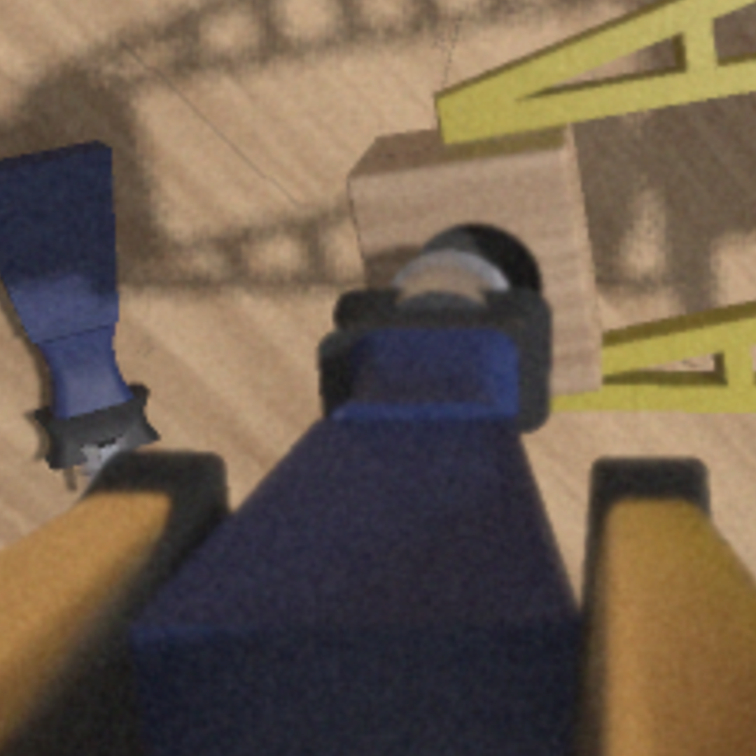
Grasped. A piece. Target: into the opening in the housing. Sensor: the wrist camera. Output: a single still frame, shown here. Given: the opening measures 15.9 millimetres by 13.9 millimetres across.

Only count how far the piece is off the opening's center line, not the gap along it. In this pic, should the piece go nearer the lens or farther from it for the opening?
Nearer
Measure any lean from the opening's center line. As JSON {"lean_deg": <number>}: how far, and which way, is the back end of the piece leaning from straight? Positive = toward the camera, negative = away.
{"lean_deg": -4}
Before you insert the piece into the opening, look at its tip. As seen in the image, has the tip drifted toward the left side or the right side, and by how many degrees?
The left side, 2 degrees
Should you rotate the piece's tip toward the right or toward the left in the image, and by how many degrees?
Toward the right, 2°
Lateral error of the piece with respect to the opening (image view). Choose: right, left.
Left
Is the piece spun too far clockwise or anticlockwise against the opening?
clockwise
